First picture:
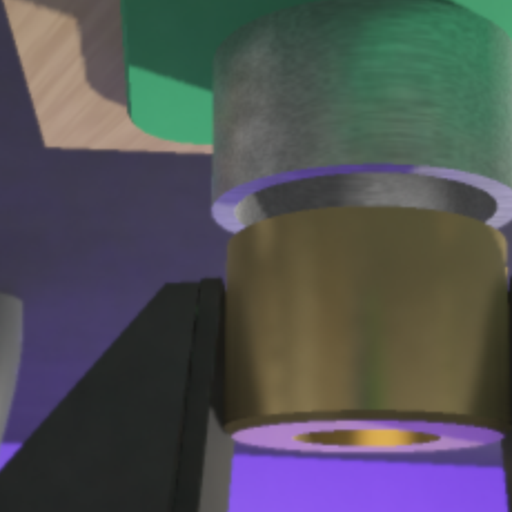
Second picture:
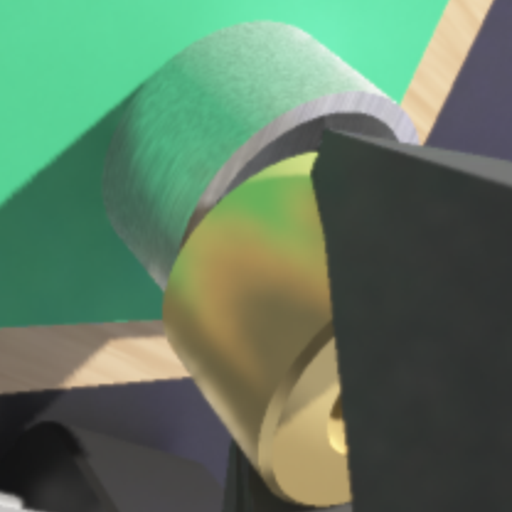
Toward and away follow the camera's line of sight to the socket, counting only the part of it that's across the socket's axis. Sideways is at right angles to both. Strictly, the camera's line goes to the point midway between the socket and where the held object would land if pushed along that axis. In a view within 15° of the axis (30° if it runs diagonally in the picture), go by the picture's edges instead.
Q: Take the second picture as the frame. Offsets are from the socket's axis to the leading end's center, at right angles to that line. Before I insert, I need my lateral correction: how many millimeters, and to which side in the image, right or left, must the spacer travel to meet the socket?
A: 4 mm, right
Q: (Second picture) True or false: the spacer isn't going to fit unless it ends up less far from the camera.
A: False
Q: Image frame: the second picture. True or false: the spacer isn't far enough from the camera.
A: True
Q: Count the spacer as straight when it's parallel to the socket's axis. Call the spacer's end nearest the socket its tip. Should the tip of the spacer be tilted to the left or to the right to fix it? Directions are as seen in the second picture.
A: The tip should be tilted to the left.
